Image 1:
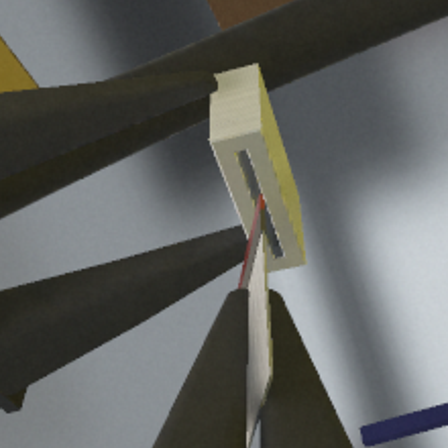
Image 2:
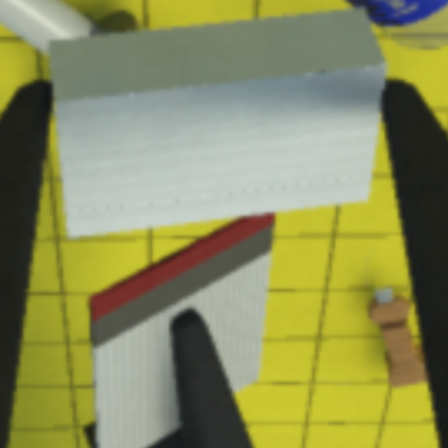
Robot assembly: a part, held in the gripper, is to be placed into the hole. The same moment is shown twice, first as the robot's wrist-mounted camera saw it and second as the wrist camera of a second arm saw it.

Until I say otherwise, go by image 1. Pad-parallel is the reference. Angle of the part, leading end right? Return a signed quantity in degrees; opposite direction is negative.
-2

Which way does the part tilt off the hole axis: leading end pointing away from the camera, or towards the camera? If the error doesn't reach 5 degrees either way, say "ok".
ok

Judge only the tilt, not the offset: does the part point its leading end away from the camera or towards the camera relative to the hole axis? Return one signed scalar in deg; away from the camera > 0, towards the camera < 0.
-1

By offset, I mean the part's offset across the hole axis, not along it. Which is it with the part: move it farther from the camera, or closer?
Move it closer to the camera, 5 mm.

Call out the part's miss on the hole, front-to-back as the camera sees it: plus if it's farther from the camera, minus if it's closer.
+5 mm

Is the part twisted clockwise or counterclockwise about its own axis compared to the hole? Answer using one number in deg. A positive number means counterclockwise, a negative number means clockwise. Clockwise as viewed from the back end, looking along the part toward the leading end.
-25

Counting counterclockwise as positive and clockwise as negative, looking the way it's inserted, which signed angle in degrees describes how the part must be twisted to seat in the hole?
25°

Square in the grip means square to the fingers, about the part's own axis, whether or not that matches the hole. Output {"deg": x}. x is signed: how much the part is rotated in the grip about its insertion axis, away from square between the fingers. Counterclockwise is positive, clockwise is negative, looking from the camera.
{"deg": -8}

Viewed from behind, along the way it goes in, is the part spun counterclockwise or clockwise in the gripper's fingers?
clockwise

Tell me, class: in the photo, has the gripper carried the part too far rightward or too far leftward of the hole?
It has carried it too far leftward.

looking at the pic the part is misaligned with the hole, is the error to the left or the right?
to the left

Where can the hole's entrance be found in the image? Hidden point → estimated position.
(261, 208)

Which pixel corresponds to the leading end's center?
(249, 247)

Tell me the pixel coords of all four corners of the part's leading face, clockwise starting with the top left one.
(258, 195), (263, 196), (240, 293), (236, 292)

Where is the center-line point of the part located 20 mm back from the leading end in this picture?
(251, 323)

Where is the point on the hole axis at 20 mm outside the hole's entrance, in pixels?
(265, 278)

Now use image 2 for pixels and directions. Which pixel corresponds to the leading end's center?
(186, 248)

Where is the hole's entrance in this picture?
(213, 189)

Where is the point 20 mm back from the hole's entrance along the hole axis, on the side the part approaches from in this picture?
(211, 284)

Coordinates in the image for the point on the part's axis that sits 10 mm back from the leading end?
(184, 295)

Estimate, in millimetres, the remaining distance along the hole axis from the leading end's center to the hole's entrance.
6 mm

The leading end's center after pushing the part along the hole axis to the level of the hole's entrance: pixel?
(186, 217)

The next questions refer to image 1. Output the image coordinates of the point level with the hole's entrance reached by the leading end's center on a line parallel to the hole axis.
(248, 227)
